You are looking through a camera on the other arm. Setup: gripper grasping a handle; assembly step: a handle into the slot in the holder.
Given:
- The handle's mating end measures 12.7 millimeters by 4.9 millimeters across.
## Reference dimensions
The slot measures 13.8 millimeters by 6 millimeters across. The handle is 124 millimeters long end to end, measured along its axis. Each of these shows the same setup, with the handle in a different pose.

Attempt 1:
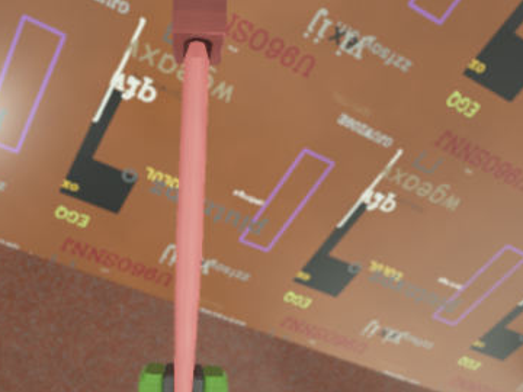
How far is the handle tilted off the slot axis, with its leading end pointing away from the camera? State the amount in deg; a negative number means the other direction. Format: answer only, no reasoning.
-2
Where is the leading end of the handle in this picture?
[197, 48]
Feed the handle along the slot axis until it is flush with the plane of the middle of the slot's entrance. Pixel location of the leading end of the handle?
[197, 43]
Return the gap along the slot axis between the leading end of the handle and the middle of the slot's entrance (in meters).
0.0010 m

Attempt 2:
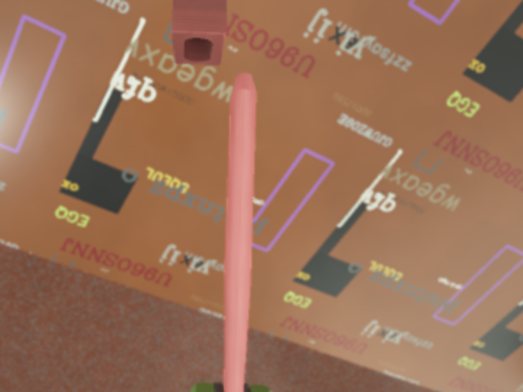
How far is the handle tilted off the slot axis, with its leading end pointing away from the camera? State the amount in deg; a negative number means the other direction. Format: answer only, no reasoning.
-3
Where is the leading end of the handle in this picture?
[243, 78]
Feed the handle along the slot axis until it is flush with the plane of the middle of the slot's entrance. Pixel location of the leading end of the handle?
[244, 52]
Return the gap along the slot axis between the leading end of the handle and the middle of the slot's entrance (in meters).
0.0057 m

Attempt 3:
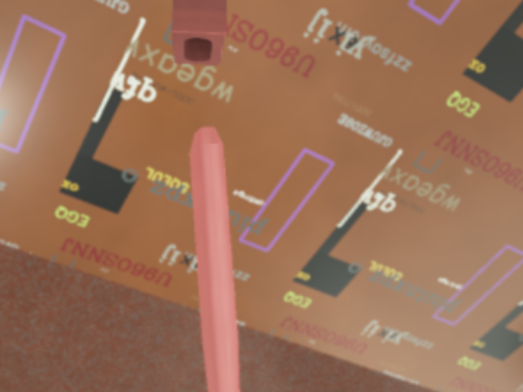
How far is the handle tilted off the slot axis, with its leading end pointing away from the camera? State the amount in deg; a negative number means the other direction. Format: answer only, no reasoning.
-1
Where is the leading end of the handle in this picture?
[204, 130]
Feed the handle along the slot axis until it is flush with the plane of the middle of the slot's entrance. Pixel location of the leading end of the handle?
[207, 52]
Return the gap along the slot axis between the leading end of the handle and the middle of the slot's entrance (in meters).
0.0173 m

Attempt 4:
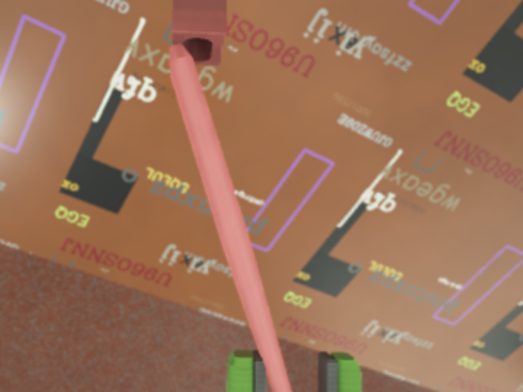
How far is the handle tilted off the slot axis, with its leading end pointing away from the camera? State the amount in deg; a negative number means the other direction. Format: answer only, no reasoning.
+2
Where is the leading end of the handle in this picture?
[176, 51]
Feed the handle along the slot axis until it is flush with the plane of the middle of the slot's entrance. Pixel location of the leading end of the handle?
[176, 48]
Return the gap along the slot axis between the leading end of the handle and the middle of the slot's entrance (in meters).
0.0007 m

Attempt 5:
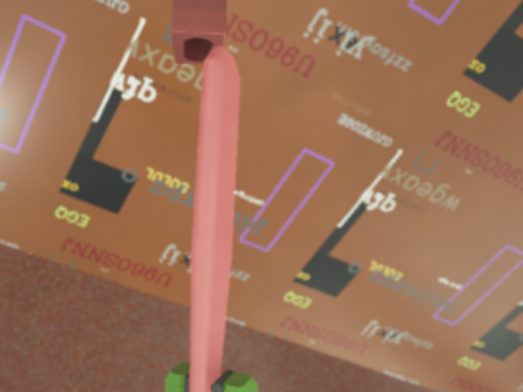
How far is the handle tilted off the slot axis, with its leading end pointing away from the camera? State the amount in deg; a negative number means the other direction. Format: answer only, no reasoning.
+4
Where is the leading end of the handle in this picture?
[223, 53]
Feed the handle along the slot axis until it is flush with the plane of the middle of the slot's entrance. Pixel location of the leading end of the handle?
[223, 51]
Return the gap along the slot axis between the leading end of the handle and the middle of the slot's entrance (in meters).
0.0004 m

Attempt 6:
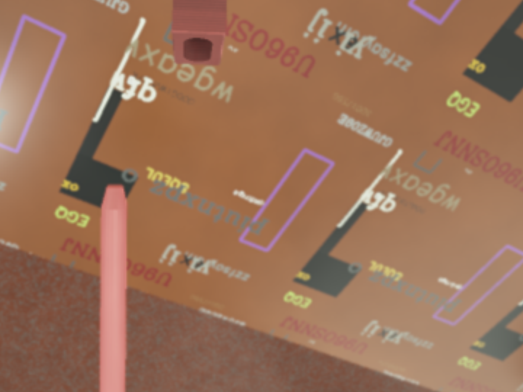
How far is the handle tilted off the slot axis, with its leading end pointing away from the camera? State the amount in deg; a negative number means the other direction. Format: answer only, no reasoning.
-11
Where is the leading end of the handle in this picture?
[114, 186]
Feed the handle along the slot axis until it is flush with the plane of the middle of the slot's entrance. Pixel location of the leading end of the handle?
[124, 47]
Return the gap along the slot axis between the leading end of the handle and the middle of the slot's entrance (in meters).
0.0299 m
